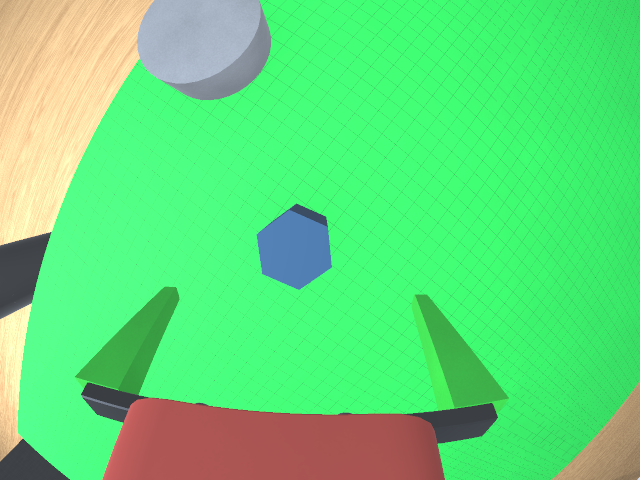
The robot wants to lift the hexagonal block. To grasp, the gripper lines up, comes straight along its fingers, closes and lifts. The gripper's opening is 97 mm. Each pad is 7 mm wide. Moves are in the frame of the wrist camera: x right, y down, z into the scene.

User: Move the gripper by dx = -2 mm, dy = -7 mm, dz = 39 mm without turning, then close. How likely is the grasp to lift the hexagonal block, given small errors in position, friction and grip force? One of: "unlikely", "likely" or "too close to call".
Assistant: unlikely

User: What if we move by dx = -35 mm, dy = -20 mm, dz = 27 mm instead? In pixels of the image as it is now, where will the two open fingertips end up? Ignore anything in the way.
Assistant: (141, 243) and (326, 248)

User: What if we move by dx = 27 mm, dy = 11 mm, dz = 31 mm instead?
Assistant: (254, 305) and (443, 307)

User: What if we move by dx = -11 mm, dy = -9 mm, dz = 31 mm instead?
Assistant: (184, 264) and (374, 270)
